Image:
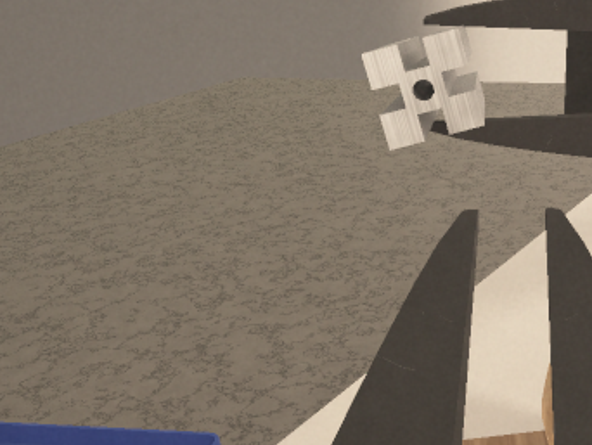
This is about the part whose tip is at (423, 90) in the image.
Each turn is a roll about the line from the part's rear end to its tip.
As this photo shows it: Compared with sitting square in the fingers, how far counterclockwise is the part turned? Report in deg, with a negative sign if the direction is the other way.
17

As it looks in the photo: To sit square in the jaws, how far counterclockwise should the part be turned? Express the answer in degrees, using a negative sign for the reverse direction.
-17

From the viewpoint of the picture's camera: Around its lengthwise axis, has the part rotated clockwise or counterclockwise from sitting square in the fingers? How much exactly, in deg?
17 deg counterclockwise

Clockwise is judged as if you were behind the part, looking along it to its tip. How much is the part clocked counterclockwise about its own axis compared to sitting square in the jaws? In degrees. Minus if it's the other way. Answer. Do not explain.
-17
